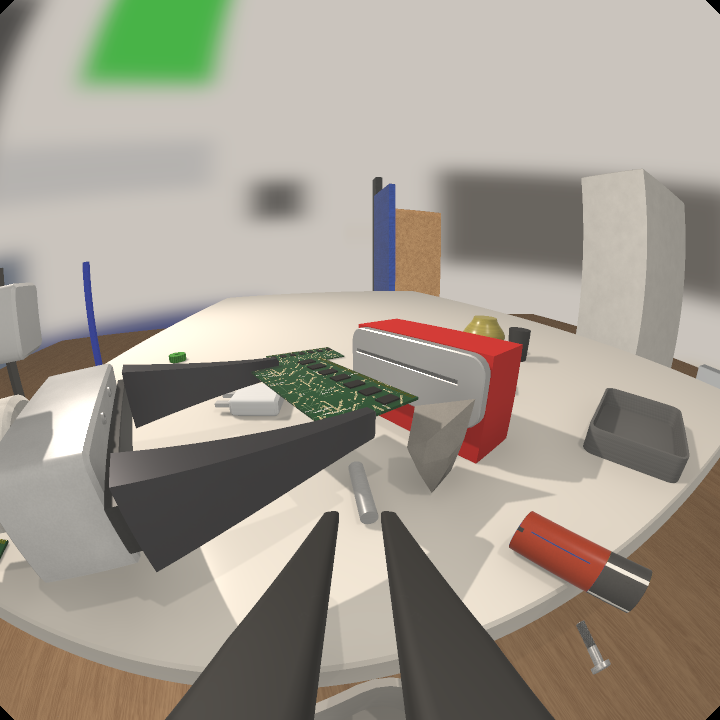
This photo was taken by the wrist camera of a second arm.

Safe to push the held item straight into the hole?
Yes. It's lined up and straight, so slide it straight in.
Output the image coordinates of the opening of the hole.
(399, 363)
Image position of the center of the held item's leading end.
(360, 374)
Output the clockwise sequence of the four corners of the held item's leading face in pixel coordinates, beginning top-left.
(322, 357), (415, 395), (414, 398), (322, 359)
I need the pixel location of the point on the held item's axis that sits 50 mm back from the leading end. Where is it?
(291, 393)
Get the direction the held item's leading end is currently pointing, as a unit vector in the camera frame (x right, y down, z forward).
[0.78, -0.18, 0.60]
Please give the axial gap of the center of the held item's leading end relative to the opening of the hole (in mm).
35.8 mm
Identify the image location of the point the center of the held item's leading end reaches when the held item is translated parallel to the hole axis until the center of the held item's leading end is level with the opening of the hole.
(399, 363)
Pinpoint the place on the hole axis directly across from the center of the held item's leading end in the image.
(361, 374)
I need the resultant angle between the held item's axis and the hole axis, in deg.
0°
